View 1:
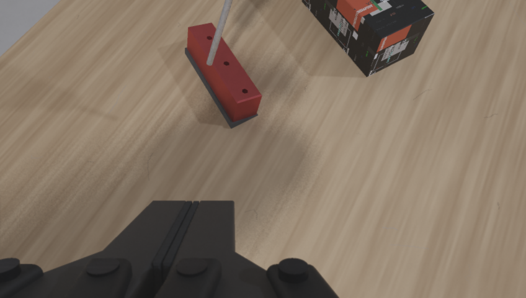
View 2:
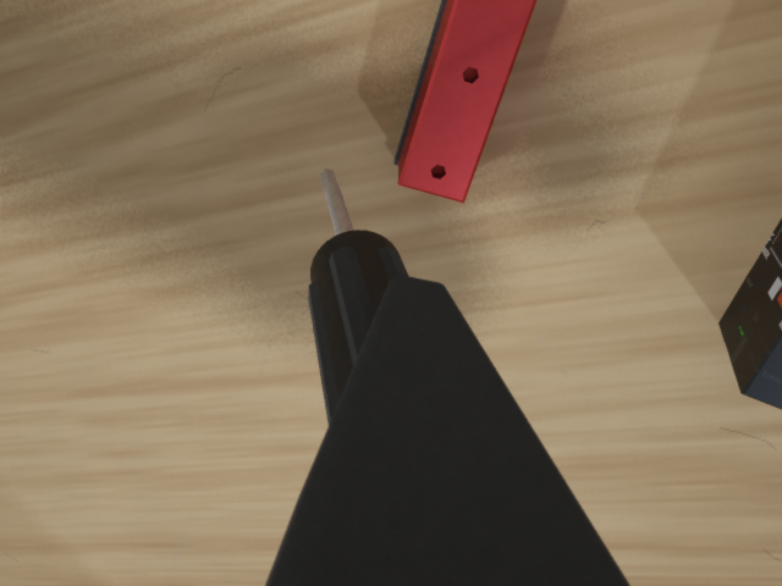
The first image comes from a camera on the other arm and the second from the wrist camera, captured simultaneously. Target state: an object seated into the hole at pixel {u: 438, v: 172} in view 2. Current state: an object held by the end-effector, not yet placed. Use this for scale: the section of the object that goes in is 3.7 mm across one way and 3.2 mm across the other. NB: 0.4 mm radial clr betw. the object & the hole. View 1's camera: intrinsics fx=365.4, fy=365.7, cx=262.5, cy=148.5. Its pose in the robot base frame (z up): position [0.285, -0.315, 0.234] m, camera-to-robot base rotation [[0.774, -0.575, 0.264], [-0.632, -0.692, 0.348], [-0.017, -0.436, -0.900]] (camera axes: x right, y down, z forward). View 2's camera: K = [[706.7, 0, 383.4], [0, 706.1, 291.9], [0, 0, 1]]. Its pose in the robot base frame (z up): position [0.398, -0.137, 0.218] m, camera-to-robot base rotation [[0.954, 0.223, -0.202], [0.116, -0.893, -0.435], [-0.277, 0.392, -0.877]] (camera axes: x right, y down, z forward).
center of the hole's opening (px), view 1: [244, 91]
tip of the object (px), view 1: [209, 63]
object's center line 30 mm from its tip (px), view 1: [223, 19]
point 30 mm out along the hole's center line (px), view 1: [253, 58]
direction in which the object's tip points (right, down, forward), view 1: [-0.35, 0.62, 0.70]
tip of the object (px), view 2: [327, 175]
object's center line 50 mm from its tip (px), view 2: [356, 271]
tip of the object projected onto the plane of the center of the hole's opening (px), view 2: [339, 136]
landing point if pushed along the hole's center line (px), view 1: [204, 100]

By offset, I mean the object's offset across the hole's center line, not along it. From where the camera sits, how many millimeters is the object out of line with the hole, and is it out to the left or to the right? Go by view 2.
28 mm, to the left

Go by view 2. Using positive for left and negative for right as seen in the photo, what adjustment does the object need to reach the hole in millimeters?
-28 mm

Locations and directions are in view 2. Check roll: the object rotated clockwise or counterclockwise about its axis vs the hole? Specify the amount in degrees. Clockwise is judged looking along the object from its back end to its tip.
counterclockwise, 3.0 degrees

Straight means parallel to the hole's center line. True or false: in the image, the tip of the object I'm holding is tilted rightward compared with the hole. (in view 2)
False

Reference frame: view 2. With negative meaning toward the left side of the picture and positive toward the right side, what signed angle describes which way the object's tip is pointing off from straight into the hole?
-11.3°

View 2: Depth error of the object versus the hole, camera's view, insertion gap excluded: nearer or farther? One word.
nearer

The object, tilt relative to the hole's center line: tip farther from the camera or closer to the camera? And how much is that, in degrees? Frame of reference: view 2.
closer, 0.2 degrees

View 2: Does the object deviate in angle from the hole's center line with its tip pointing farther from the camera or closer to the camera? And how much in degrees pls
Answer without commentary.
closer, 0.2 degrees

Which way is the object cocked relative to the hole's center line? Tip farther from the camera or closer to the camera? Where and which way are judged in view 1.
closer

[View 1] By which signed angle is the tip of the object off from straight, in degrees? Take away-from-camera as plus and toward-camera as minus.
-8.3°
